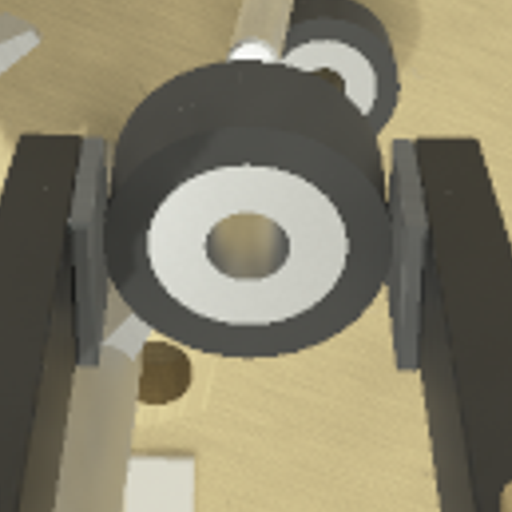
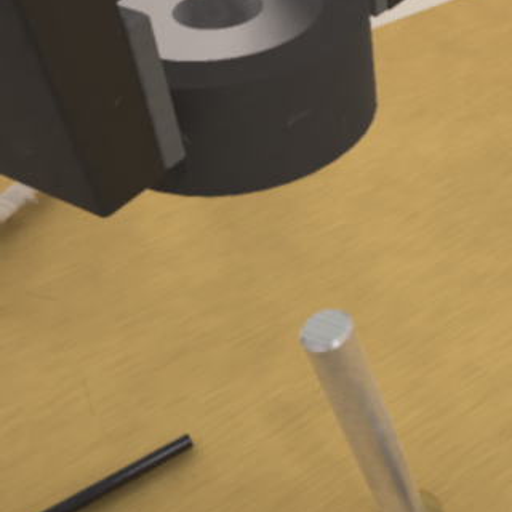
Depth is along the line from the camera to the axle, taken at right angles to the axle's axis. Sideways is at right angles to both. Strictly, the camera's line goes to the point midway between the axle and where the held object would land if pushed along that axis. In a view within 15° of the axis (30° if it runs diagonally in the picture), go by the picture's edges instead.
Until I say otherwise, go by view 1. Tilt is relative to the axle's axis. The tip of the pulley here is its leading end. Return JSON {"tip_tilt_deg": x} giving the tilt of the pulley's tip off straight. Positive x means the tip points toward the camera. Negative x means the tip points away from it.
{"tip_tilt_deg": 5}
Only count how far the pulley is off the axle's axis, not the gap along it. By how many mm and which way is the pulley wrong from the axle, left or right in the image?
2.6 mm right
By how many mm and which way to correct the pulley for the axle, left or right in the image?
2.6 mm left
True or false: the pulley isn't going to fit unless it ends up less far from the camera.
False
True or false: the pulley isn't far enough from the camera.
True
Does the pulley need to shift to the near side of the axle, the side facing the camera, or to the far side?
far
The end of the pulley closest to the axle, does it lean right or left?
It leans left.
